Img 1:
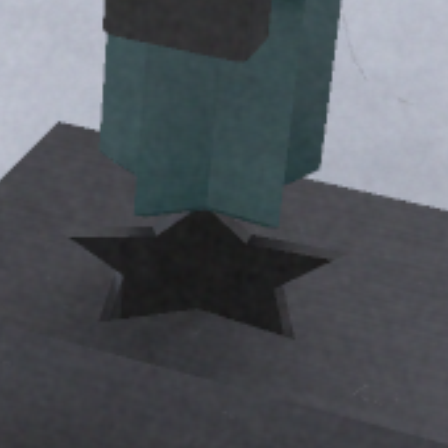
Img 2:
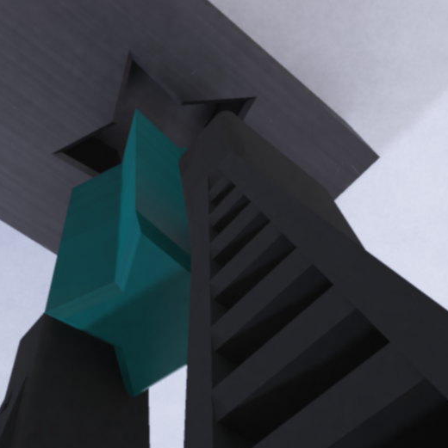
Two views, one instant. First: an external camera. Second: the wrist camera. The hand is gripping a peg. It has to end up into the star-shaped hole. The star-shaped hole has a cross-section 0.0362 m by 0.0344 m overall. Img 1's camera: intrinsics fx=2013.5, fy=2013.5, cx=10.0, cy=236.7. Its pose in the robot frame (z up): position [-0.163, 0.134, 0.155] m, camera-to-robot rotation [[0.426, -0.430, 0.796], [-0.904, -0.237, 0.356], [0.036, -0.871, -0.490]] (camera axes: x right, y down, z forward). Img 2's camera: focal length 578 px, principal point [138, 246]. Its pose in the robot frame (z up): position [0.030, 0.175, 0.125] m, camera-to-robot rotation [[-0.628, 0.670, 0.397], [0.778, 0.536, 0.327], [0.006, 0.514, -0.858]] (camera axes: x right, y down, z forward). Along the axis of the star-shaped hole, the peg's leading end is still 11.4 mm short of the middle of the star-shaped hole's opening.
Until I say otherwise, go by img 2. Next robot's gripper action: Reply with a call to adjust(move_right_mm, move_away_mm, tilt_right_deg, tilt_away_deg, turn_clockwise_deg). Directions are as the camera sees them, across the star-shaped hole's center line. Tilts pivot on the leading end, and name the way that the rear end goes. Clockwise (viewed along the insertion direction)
adjust(0.6, -1.1, 0, 0, 0)
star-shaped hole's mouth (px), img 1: [199, 264]
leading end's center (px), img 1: [207, 184]
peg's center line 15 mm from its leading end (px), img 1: [217, 79]
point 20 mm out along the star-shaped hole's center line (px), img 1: [212, 129]
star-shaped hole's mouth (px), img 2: [160, 157]
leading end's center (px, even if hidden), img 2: [160, 187]
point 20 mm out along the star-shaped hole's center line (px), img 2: [165, 204]
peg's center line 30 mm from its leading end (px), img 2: [167, 285]
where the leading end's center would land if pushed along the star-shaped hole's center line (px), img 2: [158, 162]
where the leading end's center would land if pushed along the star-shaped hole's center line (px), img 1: [200, 259]
